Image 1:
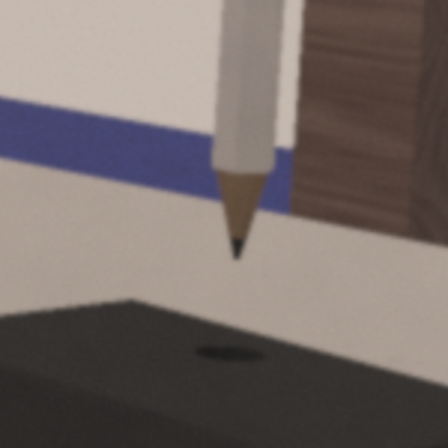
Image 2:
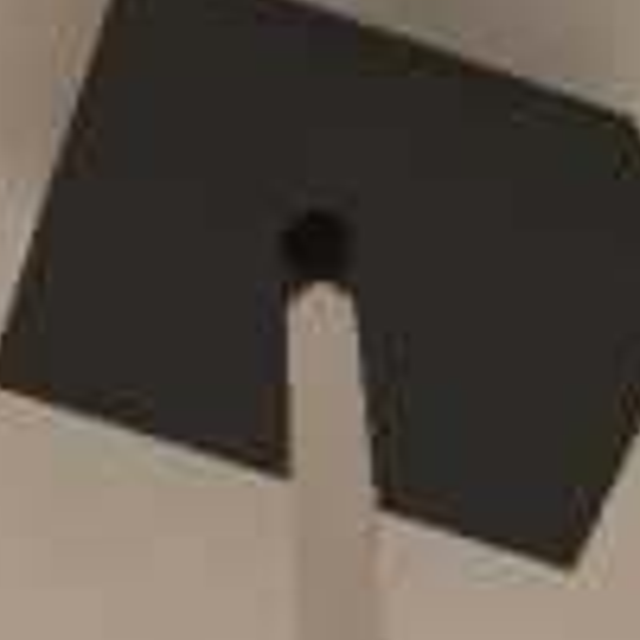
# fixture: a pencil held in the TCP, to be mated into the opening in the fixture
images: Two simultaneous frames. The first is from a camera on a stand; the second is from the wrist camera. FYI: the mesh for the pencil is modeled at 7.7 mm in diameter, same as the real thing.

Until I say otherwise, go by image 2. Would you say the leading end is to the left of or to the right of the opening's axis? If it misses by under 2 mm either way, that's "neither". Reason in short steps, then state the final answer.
Leading end at (320, 280), opening at (318, 246)
Gap along the axis ≈ 11.6 mm
Pushed straight in, it lands at (318, 245)
Its miss has a component of 0.3 px to the left
Scale that way ≈ 8.77 px/mm
Offset = 0.3 / 8.77 = 0.0 mm
Answer: neither
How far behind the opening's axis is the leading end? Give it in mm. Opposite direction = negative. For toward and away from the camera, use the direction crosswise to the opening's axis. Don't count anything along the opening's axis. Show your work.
Image 2: leading end at (320, 280), opening at (318, 246)
Image 1: leading end at (236, 259), opening at (230, 353)
Let g be the gap along the axis, d the offset away from image 2's camera, and s the offset to the right in image 2
s ≈ 0.0 mm
In image 2 it looks 3.7 mm out along the axis: 0.34 g + 0.94 d = 3.7
In image 1 it looks 11.3 mm out along the axis: 0.98 g - 0.2 d - 0.08 s = 11.3
Solving: g = 11.5 mm, d = -0.2 mm
Answer: -0.2
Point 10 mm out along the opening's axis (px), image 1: (235, 272)
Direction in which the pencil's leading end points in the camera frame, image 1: [-0.05, 0.99, 0.14]
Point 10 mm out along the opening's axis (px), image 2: (320, 277)
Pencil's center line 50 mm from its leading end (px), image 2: (332, 483)
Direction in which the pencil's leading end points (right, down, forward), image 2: [0.01, -0.40, 0.92]
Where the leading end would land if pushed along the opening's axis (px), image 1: (230, 353)
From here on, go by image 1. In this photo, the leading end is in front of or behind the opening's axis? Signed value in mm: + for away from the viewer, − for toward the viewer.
0.2
